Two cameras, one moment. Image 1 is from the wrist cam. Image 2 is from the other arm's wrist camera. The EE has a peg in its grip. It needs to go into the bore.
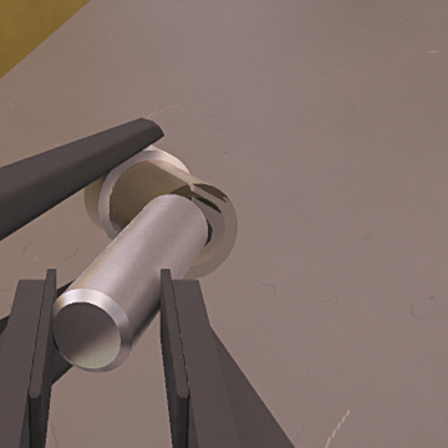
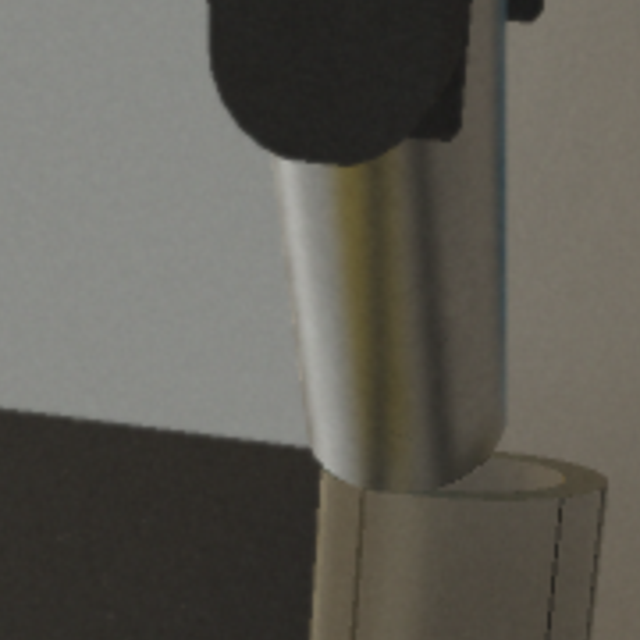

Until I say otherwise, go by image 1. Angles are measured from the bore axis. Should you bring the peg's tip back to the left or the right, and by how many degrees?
The left, 40°

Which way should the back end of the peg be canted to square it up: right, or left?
It should be canted right.

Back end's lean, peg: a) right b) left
b

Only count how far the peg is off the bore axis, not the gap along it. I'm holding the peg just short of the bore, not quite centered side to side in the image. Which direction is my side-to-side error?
Leftward.

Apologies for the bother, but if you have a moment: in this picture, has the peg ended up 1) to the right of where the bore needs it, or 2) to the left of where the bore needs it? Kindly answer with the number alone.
2

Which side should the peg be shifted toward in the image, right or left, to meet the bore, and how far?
Right, 4.6 mm

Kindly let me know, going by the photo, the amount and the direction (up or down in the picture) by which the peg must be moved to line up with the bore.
Down, 2.4 mm

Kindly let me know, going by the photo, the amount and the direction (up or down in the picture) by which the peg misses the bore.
Up, 2.4 mm

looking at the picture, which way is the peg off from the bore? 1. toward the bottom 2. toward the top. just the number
2

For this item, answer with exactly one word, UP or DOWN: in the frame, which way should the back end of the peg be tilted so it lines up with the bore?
UP
